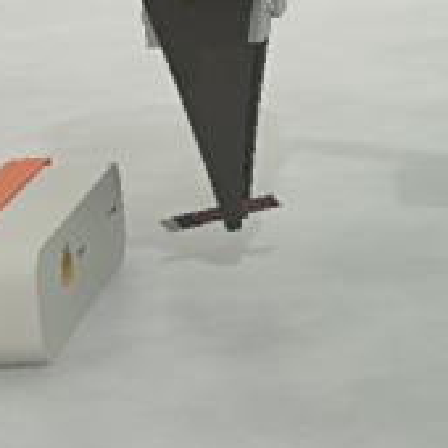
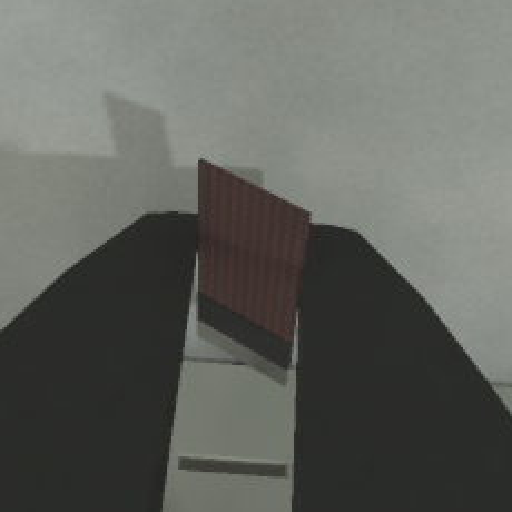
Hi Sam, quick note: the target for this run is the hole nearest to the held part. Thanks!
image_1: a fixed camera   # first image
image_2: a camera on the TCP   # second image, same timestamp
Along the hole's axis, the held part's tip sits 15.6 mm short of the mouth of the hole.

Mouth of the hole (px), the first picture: (111, 213)
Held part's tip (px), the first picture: (164, 226)
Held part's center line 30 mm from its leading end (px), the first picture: (262, 203)
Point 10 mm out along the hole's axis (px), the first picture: (144, 212)
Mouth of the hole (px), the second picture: (232, 465)
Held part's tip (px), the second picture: (241, 358)
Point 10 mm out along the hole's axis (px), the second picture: (236, 417)
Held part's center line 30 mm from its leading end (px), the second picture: (251, 212)
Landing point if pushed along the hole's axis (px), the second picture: (235, 434)
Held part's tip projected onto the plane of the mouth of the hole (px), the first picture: (113, 229)
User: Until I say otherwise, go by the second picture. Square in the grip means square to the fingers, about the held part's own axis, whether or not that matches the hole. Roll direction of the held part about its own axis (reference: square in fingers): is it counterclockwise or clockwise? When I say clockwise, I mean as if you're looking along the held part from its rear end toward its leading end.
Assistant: Clockwise
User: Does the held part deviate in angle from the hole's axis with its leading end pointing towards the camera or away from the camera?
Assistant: Away
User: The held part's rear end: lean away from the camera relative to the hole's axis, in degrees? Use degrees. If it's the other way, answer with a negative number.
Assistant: -10
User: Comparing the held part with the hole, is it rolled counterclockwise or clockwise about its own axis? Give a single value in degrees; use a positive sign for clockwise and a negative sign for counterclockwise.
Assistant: 28
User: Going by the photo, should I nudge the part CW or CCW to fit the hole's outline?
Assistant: Nudge it 28° CCW.
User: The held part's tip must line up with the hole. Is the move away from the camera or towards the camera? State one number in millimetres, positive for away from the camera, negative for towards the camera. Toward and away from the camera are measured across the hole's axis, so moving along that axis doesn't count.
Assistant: -4.7
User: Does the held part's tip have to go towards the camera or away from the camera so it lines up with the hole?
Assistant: Towards
